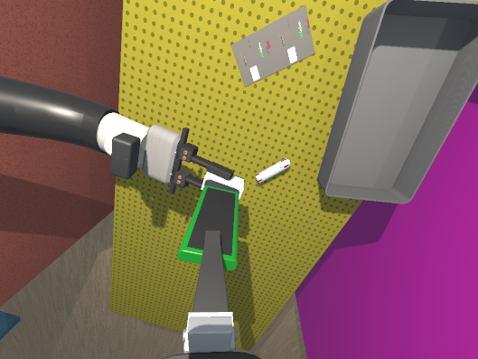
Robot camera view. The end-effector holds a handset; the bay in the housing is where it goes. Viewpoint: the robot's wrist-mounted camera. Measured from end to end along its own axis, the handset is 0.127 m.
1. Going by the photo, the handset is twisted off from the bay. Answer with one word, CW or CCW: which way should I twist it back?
CW
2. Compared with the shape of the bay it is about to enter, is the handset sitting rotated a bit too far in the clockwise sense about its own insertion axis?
No
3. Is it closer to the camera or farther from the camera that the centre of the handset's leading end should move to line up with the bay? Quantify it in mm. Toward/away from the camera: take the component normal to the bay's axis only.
Farther, 9 mm
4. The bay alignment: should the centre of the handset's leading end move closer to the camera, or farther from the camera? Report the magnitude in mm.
Farther, 9 mm
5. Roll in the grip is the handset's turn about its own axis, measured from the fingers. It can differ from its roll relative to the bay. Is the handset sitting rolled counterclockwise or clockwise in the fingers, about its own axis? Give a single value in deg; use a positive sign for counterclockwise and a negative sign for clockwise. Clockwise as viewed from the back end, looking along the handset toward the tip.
-9.2
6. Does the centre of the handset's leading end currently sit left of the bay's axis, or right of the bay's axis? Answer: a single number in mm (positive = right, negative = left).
0
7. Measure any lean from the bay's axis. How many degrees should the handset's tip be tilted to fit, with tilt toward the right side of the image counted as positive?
1.9°
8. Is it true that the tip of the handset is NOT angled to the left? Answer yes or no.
no
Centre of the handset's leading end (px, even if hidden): [221, 192]
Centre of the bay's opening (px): [221, 189]
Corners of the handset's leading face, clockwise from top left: [204, 185], [239, 193], [237, 199], [203, 192]
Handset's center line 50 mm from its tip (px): [217, 211]
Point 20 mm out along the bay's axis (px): [220, 195]
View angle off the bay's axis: 24.8°
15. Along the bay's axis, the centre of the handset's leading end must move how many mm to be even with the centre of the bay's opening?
Hard to tell from this far: probably 5 to 37 mm. A closer look would help.
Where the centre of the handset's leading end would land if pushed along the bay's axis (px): [223, 183]
